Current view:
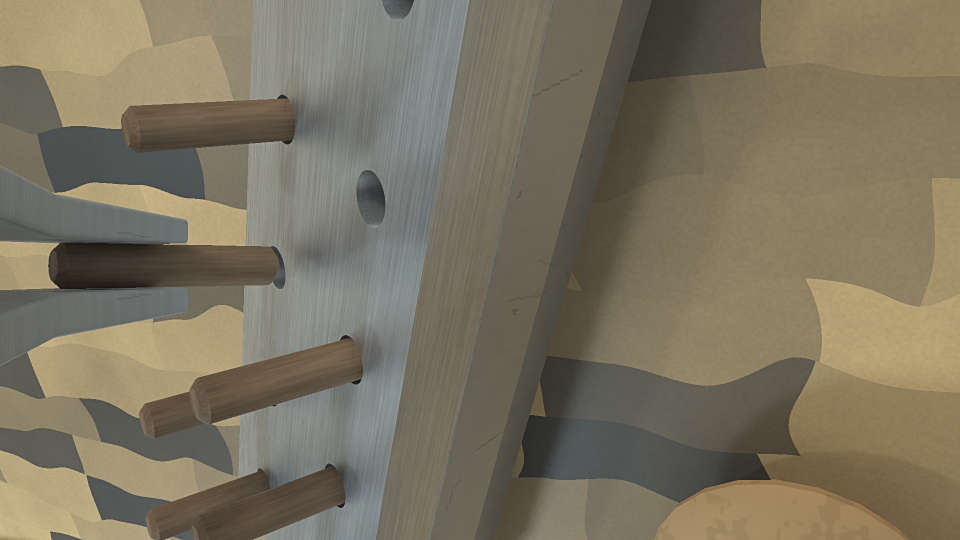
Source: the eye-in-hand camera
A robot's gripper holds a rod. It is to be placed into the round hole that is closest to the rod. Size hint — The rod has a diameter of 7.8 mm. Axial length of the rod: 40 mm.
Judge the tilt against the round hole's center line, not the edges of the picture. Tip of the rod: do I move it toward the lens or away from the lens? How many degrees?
Toward the lens, 10°
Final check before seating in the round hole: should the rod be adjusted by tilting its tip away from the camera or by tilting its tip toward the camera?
It should be adjusted by tilting its tip 10° toward the camera.
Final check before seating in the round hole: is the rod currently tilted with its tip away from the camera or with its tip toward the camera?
It is tilted with its tip 10° away from the camera.
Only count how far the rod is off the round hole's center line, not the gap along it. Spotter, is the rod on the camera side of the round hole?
Yes
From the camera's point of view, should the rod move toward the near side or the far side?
Toward the far side.
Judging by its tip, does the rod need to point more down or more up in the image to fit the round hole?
up
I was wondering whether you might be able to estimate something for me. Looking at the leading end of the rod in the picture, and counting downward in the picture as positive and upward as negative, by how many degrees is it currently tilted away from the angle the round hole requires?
+9°
